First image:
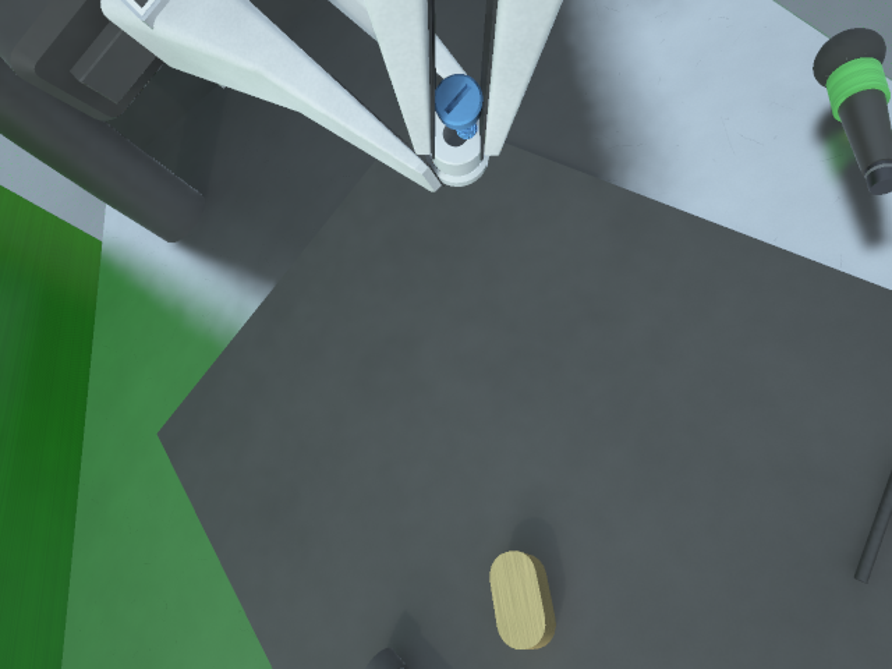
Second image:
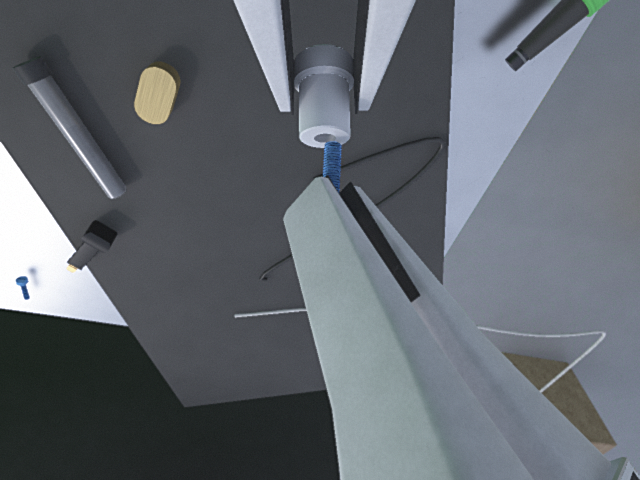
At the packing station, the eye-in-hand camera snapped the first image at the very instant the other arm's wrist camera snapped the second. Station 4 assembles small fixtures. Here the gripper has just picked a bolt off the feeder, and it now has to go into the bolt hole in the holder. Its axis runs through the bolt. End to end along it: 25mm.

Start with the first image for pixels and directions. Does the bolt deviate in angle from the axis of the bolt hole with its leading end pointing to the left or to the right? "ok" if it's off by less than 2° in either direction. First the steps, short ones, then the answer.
Leading end at (466, 129)
20 mm back along its center line: (459, 106)
If it were straight, that would be at (465, 102)
The difference has a component of 6.1 px to the left
At about 5.04 px/mm, that's 6.1 / 5.04 = 1.2 mm
Its back end leans asin(1.2 / 20) = 3° that way, so its leading end points to the right
So: right
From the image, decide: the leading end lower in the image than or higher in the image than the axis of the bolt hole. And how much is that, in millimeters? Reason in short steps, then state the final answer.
Leading end at (466, 129), bolt hole at (455, 133)
Gap along the axis ≈ 1.3 mm
Pushed straight in, it lands at (466, 130)
Its miss has a component of 2.8 px toward the top of the picture
Scale that way ≈ 4.37 px/mm
Offset = 2.8 / 4.37 = 0.6 mm
So: 0.6 mm higher
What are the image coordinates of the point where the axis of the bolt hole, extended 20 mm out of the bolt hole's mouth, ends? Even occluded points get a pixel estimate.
(452, 108)
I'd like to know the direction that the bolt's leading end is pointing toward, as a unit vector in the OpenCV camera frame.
[0.11, -0.12, 0.99]
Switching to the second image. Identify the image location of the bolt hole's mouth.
(324, 138)
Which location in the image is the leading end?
(333, 144)
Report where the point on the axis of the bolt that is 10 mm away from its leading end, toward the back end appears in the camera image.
(331, 178)
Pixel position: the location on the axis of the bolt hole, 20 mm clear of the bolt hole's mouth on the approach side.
(326, 207)
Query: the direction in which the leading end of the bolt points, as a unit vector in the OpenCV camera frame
[0.05, -0.98, 0.20]
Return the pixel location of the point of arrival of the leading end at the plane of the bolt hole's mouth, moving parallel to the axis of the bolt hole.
(332, 140)
